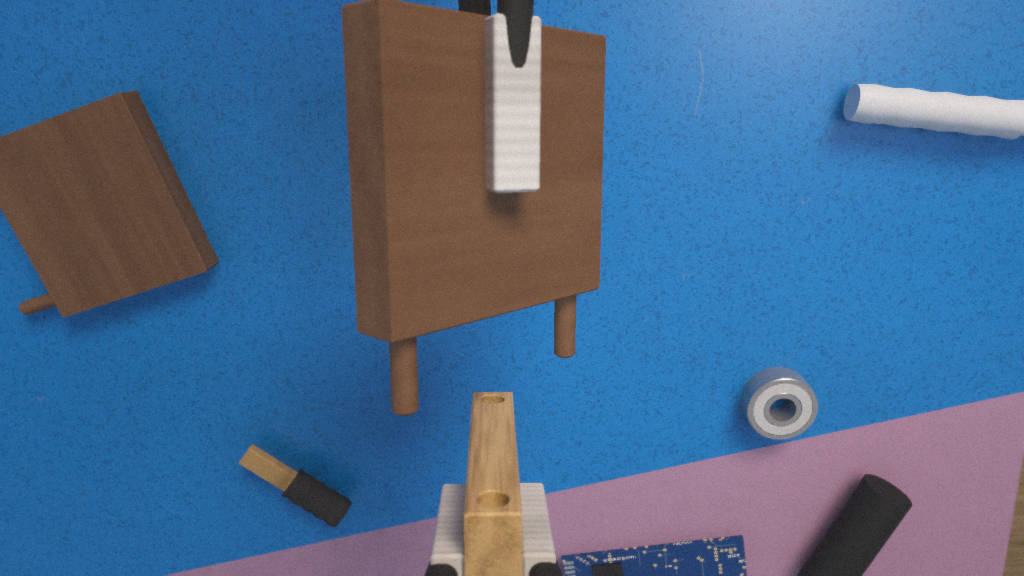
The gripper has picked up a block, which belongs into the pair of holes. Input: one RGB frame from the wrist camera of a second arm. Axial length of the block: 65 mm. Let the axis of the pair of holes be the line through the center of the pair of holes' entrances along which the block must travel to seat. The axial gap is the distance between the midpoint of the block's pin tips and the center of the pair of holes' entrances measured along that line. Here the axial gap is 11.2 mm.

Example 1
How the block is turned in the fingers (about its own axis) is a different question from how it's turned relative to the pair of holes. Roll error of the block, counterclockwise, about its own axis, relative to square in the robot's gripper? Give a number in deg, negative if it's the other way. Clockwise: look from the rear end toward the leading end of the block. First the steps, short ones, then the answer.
Across its leading end, its midline runs from (485,378) to (502,383)
Square in the fingers, that would run from (490,377) to (497,384)
So it's rolled about 26° counterclockwise
Final answer: 26
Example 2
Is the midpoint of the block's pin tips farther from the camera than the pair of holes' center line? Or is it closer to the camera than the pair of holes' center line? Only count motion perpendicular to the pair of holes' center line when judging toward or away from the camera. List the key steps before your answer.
Leading end at (493,380), pair of holes at (492,441)
Gap along the axis ≈ 11.2 mm
Pushed straight in, it lands at (494,435)
Its miss has a component of 5.8 px farther from the camera
Scale that way ≈ 2.23 px/mm
Offset = 5.8 / 2.23 = 2.6 mm
Final answer: farther
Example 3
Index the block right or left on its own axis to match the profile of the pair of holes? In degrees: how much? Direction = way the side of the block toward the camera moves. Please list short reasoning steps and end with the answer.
Across its leading end, its midline runs from (485,378) to (502,383)
Matched to the pair of holes, that would run from (482,380) to (505,380)
So it's rolled about 45° left
Final answer: right, 45°
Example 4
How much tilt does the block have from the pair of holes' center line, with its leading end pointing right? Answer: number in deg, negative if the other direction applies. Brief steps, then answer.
Leading end at (493,380)
30 mm back along its center line: (492,224)
If it were straight, that would be at (493,224)
The difference has a component of 0.5 px left
At about 5.49 px/mm, that's 0.5 / 5.49 = 0.1 mm
Its rear end leans asin(0.1 / 30) = 0° that way
Final answer: 0
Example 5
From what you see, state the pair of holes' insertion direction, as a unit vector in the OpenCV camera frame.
[0.00, 0.97, 0.22]
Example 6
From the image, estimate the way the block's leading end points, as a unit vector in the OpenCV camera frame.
[0.00, 0.98, 0.21]
